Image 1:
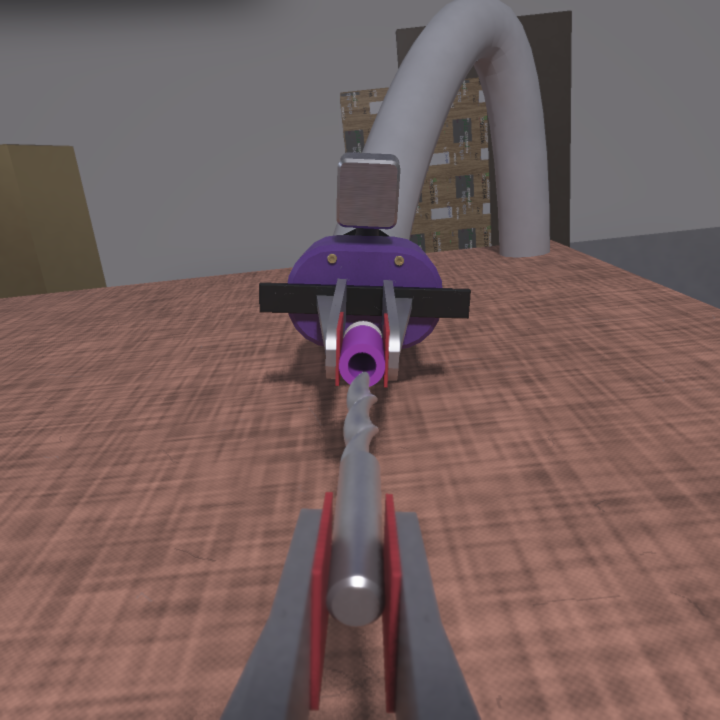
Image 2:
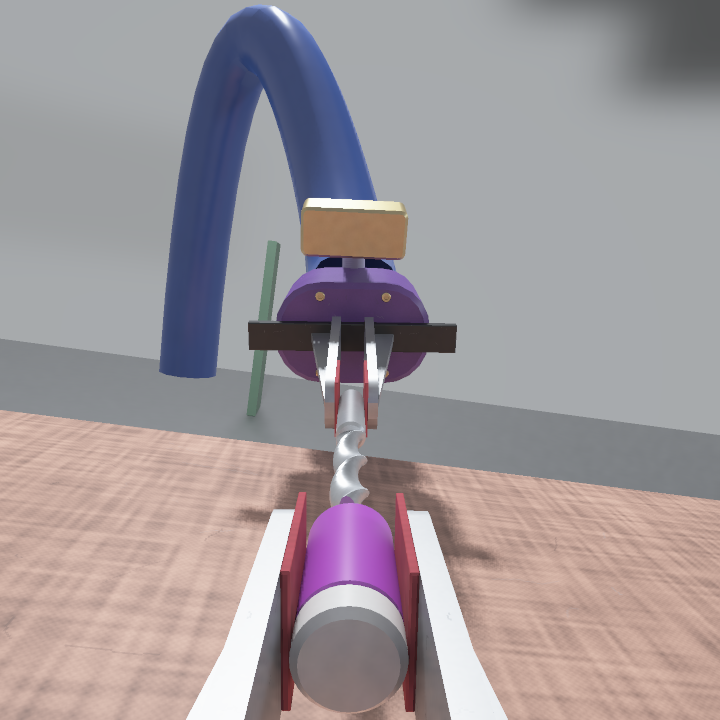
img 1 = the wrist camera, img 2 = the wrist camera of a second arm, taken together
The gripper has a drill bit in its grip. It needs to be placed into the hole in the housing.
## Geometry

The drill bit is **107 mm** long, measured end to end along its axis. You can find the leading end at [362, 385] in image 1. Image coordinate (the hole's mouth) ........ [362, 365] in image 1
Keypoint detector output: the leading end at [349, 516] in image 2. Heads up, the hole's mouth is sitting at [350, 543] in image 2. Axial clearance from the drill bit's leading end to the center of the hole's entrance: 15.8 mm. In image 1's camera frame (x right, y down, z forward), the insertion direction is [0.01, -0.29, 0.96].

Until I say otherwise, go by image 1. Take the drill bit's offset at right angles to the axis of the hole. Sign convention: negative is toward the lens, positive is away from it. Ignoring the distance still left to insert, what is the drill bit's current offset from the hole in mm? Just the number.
1.6

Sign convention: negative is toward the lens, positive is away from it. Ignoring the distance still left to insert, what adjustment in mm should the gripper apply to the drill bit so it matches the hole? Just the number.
-1.6
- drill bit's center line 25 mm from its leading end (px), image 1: [361, 413]
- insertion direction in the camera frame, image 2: [0.01, 0.18, -0.98]
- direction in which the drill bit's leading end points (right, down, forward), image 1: [0.01, -0.29, 0.96]
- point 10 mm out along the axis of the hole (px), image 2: [350, 520]
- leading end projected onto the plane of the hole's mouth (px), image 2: [348, 551]
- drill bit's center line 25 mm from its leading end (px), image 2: [349, 475]
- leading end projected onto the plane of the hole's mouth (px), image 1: [362, 370]
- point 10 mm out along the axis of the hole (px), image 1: [361, 374]

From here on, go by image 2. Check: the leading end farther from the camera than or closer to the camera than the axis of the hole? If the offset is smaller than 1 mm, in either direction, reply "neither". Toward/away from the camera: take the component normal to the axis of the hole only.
farther

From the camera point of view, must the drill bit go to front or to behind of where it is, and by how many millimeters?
To front, 1.6 mm

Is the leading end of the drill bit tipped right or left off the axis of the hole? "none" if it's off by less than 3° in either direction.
none
